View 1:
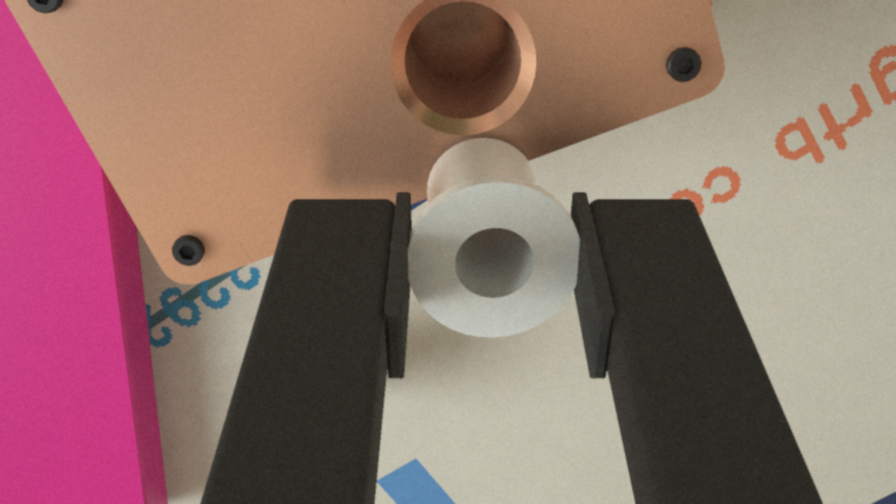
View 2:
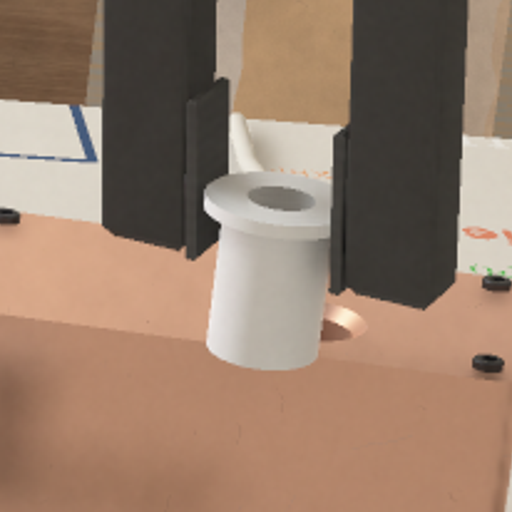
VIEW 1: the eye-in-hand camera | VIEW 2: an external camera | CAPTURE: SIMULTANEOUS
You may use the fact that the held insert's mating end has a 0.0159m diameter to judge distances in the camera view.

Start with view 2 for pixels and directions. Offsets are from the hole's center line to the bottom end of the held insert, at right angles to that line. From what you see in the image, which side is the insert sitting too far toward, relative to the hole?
The left

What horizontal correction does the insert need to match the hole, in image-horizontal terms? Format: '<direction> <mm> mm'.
right 4.7 mm

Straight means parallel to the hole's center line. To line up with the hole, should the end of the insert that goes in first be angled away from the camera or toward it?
toward

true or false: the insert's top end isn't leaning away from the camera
true

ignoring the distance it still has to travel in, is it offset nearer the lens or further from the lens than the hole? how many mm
nearer the lens, 17.6 mm

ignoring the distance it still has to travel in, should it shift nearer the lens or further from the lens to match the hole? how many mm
further from the lens, 17.6 mm
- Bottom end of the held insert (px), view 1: (481, 189)
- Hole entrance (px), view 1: (463, 64)
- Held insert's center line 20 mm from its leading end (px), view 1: (492, 253)
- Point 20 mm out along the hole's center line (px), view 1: (467, 99)
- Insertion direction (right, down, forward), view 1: [-0.01, -0.41, 0.91]
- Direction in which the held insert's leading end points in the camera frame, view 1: [-0.04, -0.47, 0.88]
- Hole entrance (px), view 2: (299, 318)
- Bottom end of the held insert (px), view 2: (262, 348)
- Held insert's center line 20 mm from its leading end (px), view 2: (279, 216)
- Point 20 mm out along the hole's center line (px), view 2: (316, 188)
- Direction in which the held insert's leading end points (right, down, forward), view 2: [-0.15, 0.95, 0.26]
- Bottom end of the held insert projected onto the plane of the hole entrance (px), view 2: (261, 352)
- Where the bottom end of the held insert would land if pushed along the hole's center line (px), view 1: (481, 188)

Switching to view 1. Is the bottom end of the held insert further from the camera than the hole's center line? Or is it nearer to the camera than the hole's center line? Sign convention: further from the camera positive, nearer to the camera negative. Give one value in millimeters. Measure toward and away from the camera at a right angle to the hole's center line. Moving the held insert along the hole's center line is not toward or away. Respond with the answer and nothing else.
18.2

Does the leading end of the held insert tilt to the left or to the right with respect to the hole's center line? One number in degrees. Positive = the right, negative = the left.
-1.0
